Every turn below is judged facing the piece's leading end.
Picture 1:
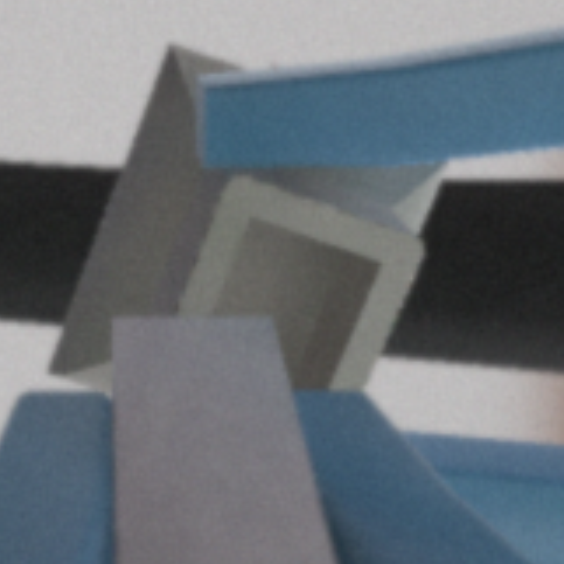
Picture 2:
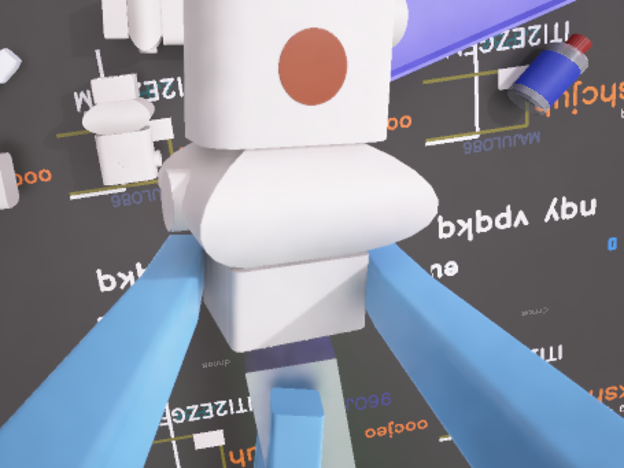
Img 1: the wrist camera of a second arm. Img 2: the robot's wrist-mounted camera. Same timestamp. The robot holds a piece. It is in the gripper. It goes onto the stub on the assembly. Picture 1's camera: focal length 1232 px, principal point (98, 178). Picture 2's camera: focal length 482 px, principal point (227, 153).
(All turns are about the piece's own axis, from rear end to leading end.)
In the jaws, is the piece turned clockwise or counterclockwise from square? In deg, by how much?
19.9 degrees clockwise
